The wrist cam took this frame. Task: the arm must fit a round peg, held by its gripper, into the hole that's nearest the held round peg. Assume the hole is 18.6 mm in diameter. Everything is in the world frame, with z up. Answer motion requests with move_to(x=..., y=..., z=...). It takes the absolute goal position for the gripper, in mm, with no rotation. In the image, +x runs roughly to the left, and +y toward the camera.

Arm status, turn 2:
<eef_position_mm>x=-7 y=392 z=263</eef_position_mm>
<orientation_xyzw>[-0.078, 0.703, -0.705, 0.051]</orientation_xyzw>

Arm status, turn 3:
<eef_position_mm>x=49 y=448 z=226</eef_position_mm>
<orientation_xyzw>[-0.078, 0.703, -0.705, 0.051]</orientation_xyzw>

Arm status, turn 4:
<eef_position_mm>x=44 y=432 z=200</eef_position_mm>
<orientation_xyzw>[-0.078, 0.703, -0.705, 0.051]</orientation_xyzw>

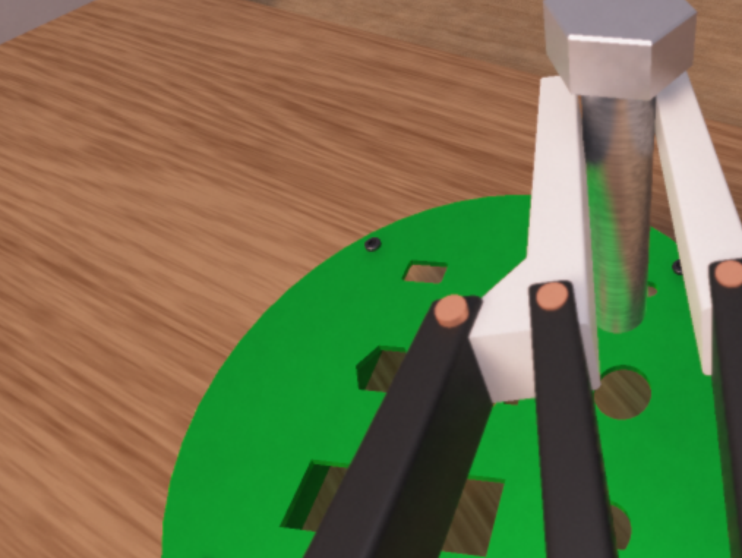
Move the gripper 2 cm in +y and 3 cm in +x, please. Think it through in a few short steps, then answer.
Now at x=44 y=432 z=200
Move by x=30 y=20 z=0
x: 44 + 30 = 74
y: 432 + 20 = 452
z: 200 + 0 = 200
=> move_to(x=74, y=452, z=200)
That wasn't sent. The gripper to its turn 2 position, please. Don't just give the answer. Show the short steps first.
Now at x=44 y=432 z=200
Move by x=-51 y=-40 z=63
x: 44 - 51 = -7
y: 432 - 40 = 392
z: 200 + 63 = 263
=> move_to(x=-7, y=392, z=263)
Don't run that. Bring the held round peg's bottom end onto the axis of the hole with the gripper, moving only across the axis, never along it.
move_to(x=45, y=431, z=200)
